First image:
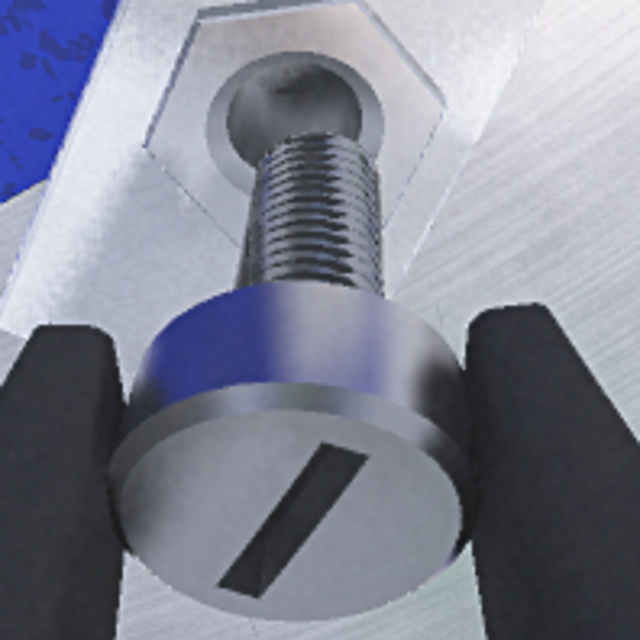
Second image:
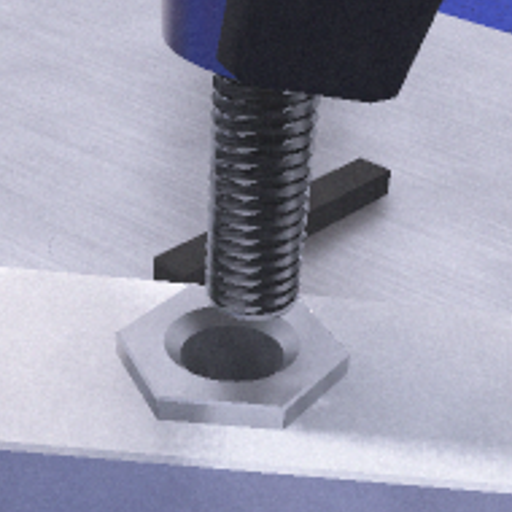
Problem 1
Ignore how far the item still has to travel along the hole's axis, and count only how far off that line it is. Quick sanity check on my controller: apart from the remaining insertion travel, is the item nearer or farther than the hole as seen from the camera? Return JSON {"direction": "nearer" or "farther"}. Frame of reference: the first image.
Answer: {"direction": "farther"}

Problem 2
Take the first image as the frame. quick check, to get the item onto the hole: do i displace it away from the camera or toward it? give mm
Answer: toward the camera, 3 mm

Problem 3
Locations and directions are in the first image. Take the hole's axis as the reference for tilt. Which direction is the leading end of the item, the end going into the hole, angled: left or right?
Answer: right

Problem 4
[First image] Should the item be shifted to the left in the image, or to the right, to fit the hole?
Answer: It should be shifted to the left.

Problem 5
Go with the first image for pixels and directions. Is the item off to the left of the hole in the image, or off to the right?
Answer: It's off to the right.
